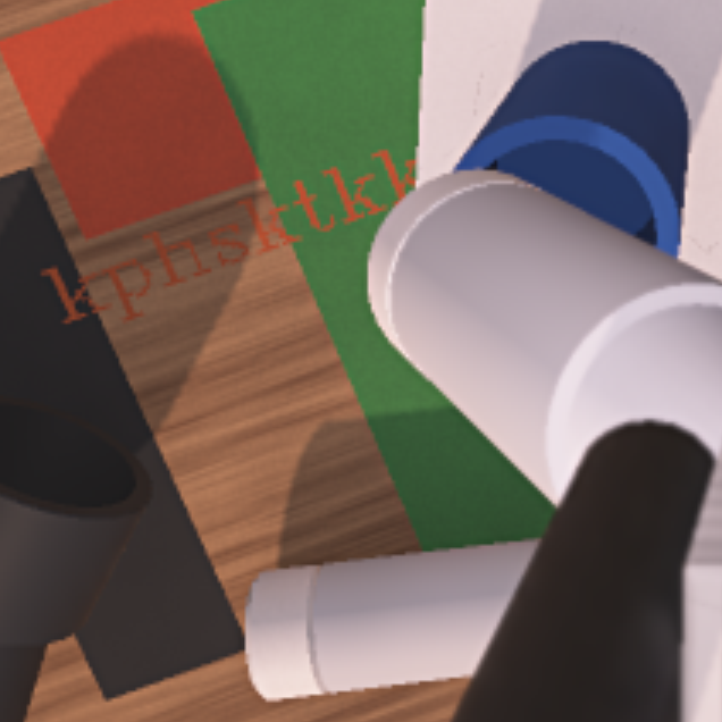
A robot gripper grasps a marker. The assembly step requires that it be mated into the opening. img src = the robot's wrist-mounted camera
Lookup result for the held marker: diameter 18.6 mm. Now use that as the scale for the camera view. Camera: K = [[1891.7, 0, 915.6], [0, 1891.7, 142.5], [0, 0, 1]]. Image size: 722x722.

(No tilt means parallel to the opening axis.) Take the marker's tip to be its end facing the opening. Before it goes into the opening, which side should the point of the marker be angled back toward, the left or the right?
It should be angled back toward the right.

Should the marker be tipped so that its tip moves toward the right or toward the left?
Its tip should move toward the right.

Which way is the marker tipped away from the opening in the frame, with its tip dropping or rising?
dropping

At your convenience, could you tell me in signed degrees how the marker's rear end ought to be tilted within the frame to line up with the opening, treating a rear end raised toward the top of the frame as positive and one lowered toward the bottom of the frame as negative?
-2°

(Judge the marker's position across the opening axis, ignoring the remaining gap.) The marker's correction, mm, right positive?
7 mm

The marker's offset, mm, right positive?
-7 mm
